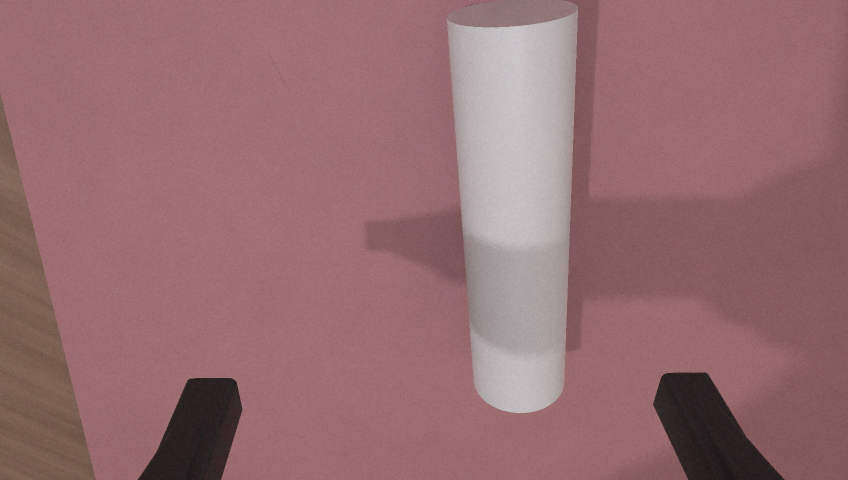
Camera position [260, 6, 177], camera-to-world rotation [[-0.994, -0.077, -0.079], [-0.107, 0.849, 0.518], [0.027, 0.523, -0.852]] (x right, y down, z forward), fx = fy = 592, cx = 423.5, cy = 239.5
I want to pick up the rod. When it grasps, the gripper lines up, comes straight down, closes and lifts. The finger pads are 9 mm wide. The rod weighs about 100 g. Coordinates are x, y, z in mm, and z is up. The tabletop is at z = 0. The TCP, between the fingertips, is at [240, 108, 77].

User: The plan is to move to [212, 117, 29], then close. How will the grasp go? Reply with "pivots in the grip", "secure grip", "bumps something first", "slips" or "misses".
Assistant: slips
